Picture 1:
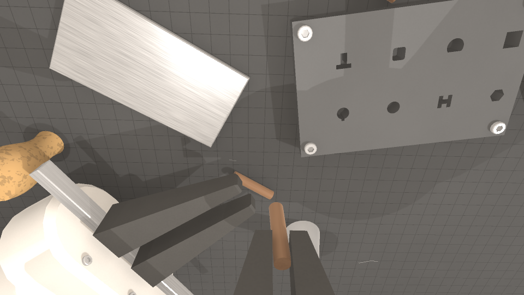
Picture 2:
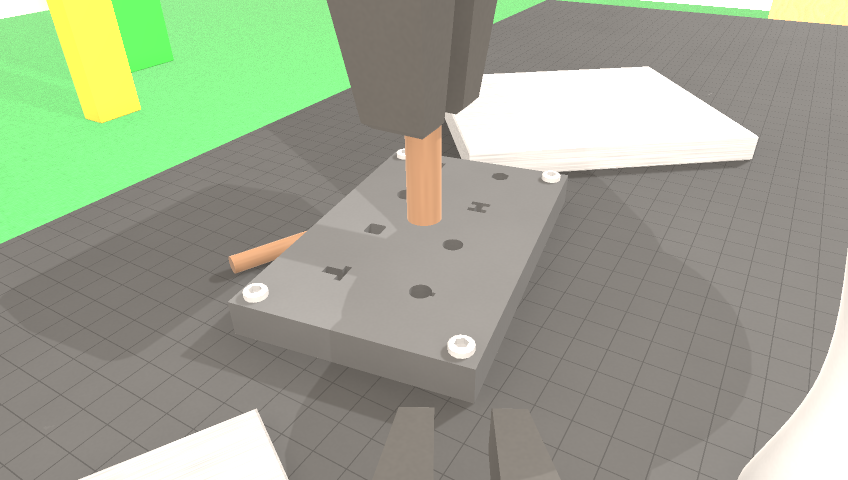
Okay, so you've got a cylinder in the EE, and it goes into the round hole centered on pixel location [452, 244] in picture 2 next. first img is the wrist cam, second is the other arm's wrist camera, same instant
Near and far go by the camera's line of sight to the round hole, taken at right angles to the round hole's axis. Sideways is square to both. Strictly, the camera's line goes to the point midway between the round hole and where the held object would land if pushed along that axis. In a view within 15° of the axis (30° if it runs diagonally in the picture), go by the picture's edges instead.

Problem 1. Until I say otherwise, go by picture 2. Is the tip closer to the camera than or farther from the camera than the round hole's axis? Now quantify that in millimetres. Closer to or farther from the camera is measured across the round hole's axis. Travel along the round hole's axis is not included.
Closer, 69 mm
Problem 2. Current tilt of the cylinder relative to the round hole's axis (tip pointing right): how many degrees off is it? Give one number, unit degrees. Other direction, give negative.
0
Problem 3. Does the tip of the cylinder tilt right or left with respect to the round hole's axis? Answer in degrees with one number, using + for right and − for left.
0
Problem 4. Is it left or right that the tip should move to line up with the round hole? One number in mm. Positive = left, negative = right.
-6
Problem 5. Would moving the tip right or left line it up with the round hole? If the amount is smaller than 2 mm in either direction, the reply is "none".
Right
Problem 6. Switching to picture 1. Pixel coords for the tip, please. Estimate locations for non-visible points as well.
[275, 207]
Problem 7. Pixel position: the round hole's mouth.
[393, 107]
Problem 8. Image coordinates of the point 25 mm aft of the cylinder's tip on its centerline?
[281, 254]
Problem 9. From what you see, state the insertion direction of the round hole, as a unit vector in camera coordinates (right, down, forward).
[-0.01, -0.48, 0.87]
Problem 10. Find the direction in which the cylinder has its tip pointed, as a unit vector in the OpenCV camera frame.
[-0.04, -0.47, 0.88]
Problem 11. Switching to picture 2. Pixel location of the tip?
[424, 217]
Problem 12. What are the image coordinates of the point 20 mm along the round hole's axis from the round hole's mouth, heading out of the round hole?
[453, 187]
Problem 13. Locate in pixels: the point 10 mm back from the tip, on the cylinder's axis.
[423, 164]
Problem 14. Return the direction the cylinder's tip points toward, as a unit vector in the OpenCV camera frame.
[0.01, 0.86, 0.50]
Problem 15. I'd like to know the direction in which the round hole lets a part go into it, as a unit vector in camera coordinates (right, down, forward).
[0.01, 0.85, 0.53]
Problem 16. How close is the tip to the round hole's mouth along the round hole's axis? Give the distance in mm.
49 mm
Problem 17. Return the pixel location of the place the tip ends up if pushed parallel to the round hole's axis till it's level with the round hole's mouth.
[427, 412]
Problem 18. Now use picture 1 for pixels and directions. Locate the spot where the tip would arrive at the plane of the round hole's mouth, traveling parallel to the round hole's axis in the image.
[272, 152]
